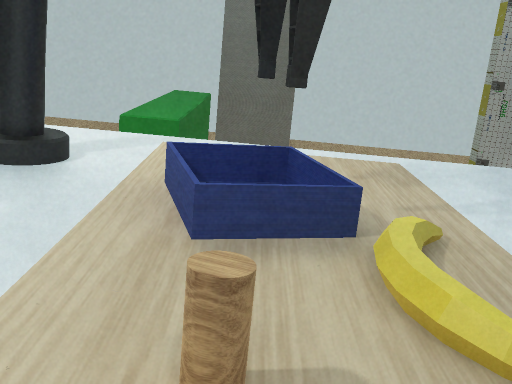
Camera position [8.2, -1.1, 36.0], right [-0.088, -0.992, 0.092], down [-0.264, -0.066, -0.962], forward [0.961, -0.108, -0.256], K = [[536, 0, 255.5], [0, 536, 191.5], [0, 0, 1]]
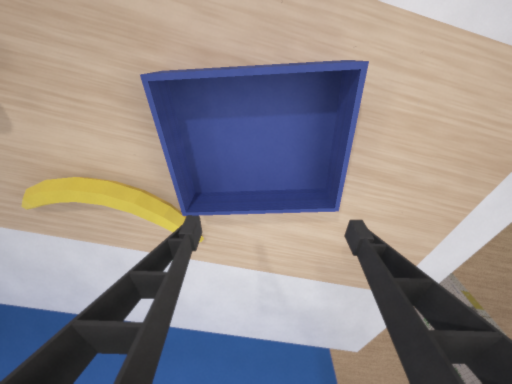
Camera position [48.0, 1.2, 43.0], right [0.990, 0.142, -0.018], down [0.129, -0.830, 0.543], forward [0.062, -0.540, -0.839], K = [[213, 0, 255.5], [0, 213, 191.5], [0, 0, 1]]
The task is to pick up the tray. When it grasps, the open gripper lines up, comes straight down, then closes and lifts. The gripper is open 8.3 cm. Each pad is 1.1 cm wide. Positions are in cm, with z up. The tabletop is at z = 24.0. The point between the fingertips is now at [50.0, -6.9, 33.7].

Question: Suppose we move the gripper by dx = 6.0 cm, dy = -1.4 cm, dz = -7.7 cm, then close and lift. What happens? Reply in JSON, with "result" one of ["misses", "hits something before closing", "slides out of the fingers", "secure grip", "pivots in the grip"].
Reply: {"result": "secure grip"}

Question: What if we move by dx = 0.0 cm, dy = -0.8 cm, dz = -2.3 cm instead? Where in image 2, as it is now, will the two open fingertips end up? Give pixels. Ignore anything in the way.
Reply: [209, 209] and [330, 212]

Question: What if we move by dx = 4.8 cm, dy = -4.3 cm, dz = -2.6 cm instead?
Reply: [268, 250] and [372, 252]
